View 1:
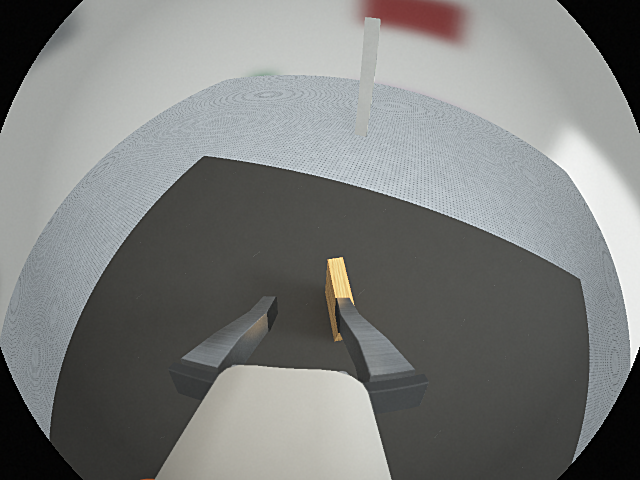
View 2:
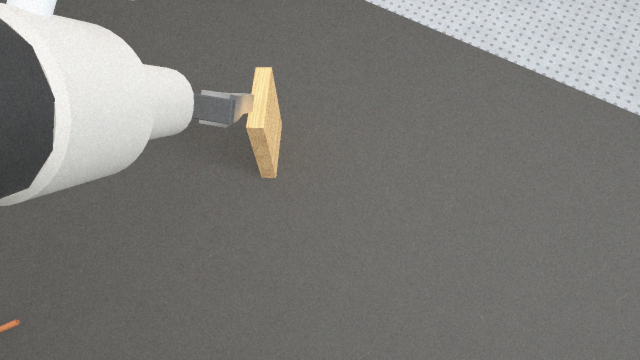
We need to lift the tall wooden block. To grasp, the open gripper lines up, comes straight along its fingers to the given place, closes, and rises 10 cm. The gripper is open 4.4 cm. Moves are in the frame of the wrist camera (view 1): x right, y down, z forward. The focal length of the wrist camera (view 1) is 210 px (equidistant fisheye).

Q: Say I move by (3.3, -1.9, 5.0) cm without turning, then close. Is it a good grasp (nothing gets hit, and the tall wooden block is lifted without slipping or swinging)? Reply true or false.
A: true

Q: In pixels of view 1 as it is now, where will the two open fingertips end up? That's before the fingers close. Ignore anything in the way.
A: (320, 271) and (364, 270)

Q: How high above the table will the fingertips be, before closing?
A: 7.2 cm

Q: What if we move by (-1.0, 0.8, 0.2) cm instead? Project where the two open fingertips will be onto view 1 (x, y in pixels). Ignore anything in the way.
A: (266, 313) and (321, 315)

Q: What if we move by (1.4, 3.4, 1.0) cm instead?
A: (297, 338) and (349, 338)

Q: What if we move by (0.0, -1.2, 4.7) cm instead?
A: (286, 278) and (331, 279)

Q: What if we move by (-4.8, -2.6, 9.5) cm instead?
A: (254, 259) and (289, 260)

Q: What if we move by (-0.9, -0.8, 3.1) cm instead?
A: (273, 285) and (322, 286)

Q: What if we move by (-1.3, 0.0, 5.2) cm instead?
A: (274, 289) and (318, 290)

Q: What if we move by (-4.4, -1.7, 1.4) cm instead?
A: (230, 278) and (280, 280)
